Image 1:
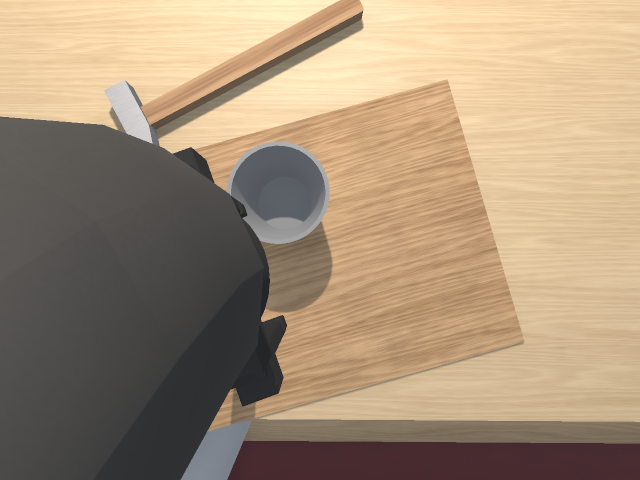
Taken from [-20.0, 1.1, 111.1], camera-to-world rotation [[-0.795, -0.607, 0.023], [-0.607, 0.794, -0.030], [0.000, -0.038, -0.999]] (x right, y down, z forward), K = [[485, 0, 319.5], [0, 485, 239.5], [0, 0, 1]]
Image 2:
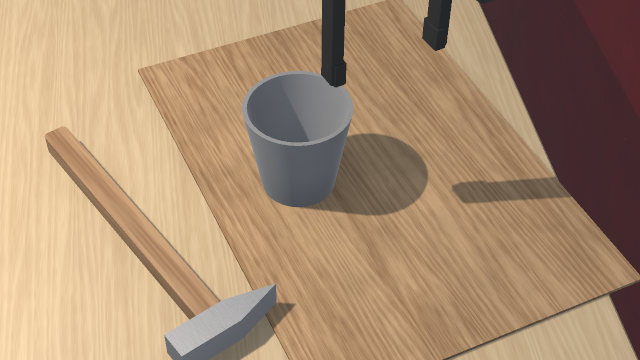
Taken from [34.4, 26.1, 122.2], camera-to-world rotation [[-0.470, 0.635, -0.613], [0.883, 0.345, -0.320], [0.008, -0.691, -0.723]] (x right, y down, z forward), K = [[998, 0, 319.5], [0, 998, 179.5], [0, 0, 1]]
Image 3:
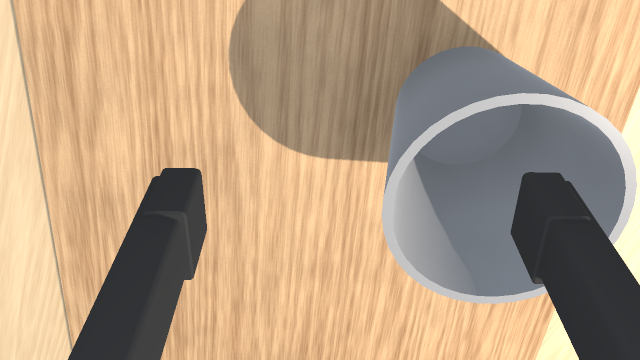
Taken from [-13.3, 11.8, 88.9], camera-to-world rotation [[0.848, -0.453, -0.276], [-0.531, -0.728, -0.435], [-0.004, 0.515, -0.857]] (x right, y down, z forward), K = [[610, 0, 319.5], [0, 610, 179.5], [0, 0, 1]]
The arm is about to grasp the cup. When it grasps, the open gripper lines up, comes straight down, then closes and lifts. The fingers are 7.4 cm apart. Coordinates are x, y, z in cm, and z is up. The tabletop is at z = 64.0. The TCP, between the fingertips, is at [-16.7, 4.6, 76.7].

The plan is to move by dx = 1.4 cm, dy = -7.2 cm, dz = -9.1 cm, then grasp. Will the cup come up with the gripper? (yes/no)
no

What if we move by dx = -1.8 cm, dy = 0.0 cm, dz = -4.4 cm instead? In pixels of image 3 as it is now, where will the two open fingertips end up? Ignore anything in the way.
[182, 148] and [423, 151]

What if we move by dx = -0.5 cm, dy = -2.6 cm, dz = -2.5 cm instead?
[260, 226] and [511, 229]

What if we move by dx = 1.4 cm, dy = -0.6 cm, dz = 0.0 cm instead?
[266, 190] and [579, 194]

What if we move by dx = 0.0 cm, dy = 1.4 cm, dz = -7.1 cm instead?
[214, 51] and [440, 54]
